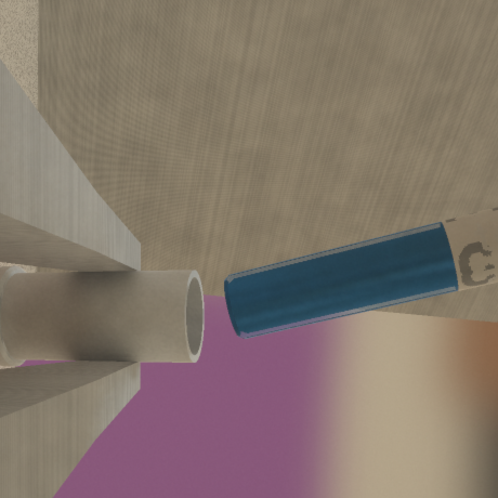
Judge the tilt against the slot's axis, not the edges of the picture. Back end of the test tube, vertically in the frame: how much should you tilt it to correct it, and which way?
13°, down
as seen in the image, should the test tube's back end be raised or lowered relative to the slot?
it should be lowered.
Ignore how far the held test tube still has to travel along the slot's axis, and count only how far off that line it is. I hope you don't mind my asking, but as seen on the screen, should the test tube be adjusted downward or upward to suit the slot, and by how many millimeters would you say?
Downward, 2 mm
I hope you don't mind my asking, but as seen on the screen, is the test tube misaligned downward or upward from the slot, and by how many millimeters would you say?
Upward, 2 mm
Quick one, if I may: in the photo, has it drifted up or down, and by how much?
Up, 2 mm
